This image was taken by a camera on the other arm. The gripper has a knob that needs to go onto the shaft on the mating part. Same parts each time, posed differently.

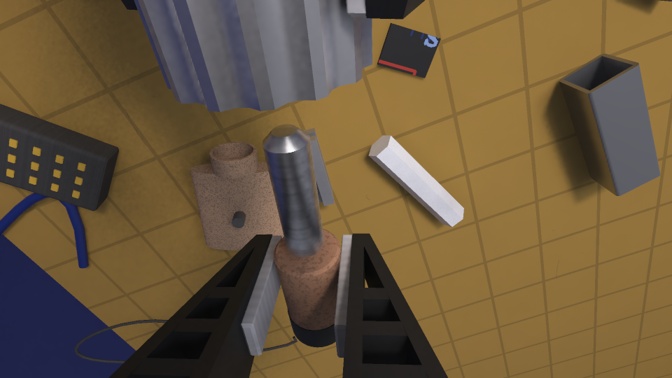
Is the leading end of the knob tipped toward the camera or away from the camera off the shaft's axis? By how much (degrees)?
0 degrees

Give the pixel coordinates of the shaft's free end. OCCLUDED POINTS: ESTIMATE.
(284, 130)

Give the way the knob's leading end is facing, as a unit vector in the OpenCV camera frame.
[0.08, 0.78, 0.62]

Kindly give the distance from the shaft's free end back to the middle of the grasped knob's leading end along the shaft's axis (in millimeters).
10.4 mm

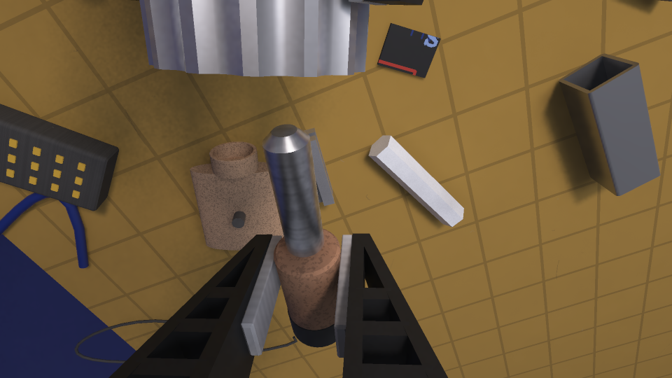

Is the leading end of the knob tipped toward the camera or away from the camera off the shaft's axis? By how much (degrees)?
Toward, 14 degrees

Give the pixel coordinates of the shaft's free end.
(284, 130)

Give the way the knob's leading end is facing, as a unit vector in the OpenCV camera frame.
[-0.04, 0.92, 0.38]

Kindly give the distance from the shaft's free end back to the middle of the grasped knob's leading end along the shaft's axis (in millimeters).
10.9 mm

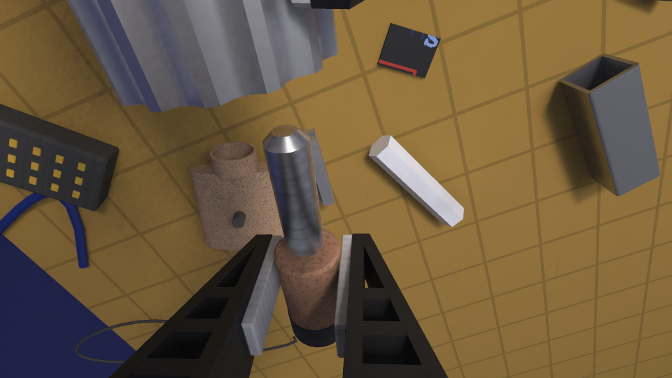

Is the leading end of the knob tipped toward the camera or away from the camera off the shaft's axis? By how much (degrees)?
Toward, 2 degrees

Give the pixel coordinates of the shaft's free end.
(284, 130)

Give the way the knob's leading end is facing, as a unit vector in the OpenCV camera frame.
[0.14, 0.79, 0.59]

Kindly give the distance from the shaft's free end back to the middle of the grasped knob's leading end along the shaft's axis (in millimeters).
12.5 mm

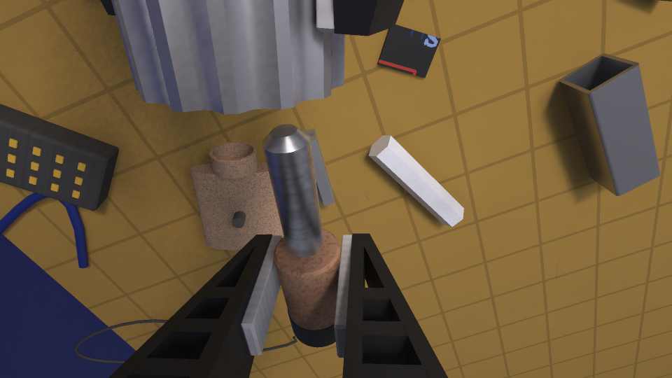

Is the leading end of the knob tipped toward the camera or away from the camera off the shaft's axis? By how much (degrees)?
Toward, 6 degrees

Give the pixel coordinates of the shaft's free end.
(284, 130)

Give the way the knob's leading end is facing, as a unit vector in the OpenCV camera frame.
[-0.01, 0.85, 0.52]

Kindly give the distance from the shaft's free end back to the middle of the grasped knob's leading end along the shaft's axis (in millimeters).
8.8 mm

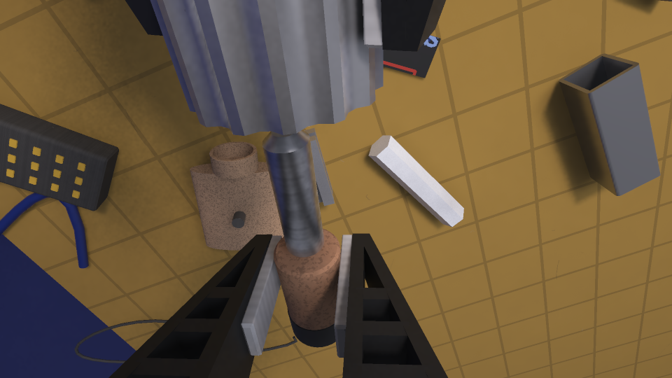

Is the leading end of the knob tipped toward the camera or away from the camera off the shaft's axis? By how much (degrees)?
0 degrees

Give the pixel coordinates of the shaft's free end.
(284, 130)

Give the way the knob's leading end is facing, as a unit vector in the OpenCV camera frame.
[0.08, 0.78, 0.62]

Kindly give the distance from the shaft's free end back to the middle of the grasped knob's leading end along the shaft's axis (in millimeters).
6.8 mm

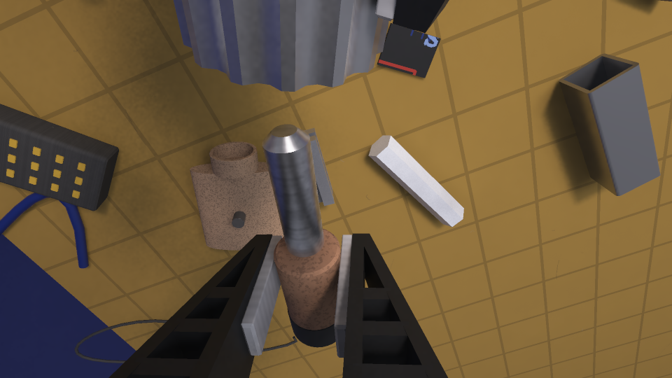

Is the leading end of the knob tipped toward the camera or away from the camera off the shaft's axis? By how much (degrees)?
Away, 12 degrees

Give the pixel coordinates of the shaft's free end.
(284, 130)

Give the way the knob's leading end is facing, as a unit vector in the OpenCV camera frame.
[-0.09, 0.65, 0.75]

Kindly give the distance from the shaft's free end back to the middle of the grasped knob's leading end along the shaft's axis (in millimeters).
13.3 mm

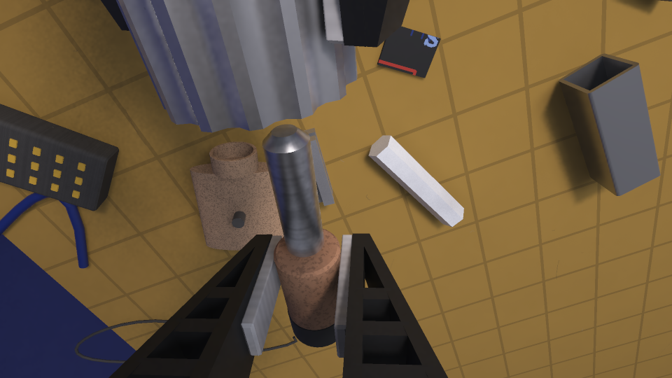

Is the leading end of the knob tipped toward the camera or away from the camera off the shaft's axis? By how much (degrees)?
0 degrees

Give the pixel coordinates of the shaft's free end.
(284, 130)

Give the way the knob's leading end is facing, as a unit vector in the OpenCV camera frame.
[0.11, 0.77, 0.62]

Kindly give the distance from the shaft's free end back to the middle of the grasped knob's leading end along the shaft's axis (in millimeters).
7.6 mm

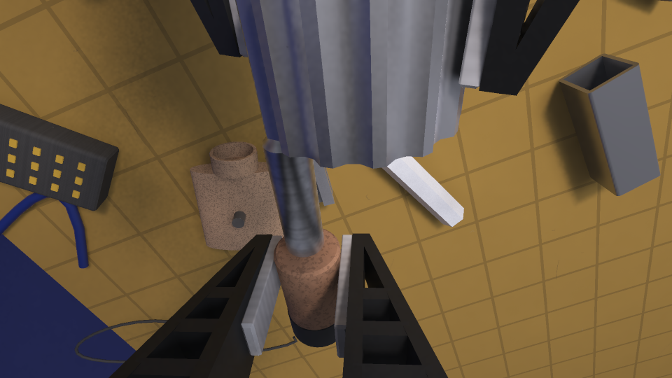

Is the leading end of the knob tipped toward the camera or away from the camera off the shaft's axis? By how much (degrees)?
0 degrees

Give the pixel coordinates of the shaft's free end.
(284, 130)

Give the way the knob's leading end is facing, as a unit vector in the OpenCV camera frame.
[0.08, 0.78, 0.62]

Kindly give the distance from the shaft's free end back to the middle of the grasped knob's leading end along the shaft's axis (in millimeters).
3.0 mm
